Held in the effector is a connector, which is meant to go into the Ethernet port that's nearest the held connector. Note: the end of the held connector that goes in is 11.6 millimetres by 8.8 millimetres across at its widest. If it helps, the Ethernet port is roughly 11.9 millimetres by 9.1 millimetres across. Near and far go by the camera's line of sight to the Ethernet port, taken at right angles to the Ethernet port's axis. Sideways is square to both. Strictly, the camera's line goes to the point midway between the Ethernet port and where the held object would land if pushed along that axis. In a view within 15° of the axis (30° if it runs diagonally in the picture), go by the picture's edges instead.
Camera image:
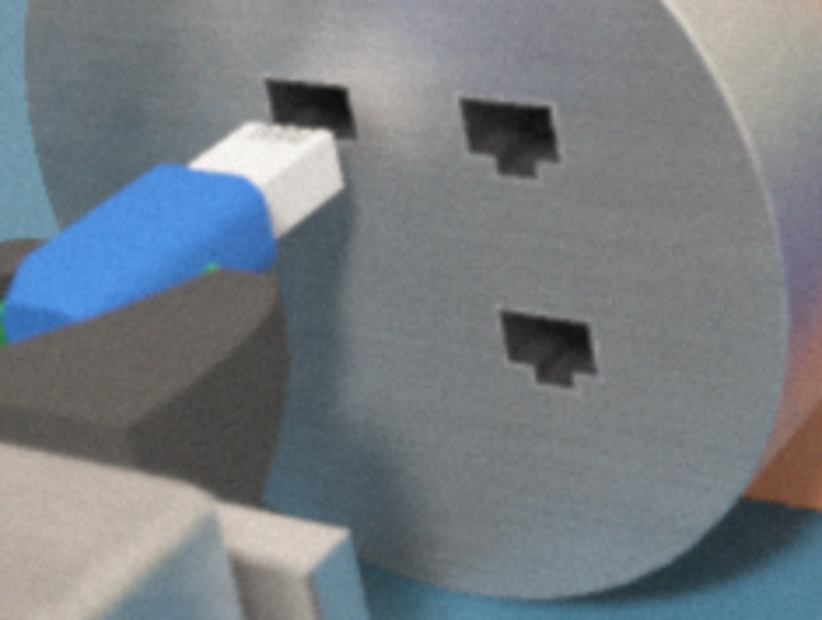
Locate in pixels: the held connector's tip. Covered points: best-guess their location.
[296, 153]

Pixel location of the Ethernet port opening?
[311, 109]

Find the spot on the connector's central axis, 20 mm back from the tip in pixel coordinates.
[186, 235]

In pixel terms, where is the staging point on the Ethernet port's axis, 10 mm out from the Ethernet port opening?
[258, 147]

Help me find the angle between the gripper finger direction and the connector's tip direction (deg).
1

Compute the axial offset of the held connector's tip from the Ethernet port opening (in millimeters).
3.9

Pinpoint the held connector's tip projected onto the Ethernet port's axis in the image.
[290, 124]

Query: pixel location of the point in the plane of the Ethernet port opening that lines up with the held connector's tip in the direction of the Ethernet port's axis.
[317, 138]

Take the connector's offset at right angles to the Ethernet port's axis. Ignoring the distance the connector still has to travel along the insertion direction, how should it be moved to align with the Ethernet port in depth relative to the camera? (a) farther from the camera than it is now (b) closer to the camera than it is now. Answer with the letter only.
b

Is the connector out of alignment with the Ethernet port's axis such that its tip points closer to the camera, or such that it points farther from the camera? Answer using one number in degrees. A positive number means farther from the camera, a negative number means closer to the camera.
0

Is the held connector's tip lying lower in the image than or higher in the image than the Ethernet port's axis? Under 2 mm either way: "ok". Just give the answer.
lower

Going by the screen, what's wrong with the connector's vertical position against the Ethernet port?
It's low
